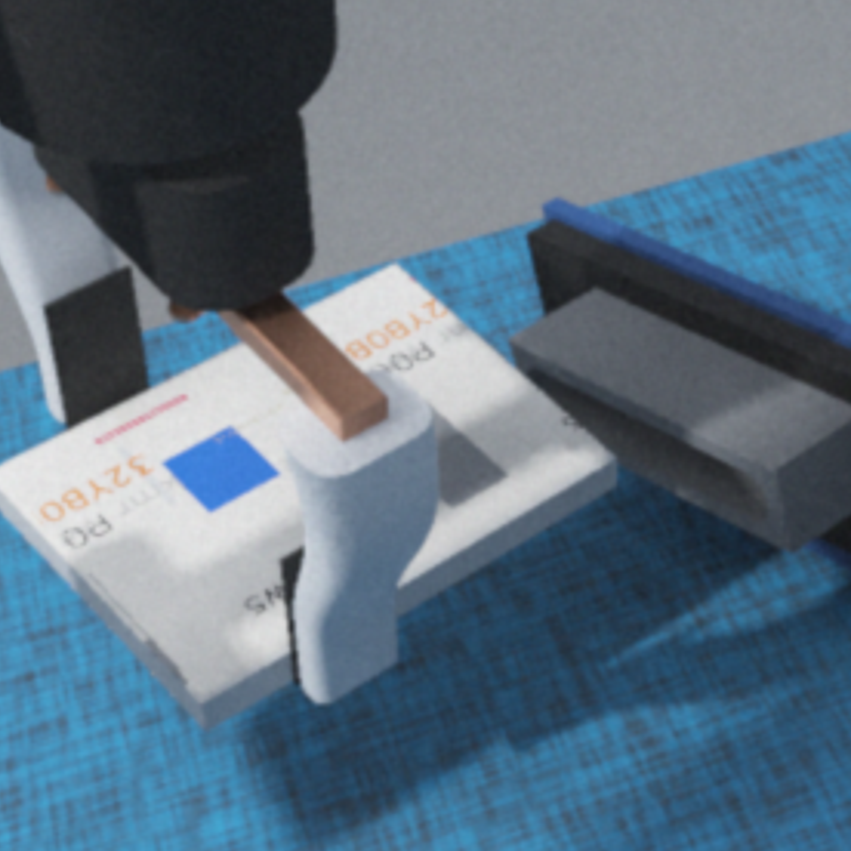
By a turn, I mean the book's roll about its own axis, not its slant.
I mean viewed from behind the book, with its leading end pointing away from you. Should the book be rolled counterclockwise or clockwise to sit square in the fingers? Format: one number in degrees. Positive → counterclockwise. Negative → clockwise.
-4

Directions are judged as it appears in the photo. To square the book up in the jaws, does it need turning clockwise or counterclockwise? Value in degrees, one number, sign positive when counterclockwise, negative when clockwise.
-4

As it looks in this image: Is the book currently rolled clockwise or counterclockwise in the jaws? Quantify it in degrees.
4° counterclockwise

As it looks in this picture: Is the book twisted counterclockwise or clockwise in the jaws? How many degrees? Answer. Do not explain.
4° counterclockwise
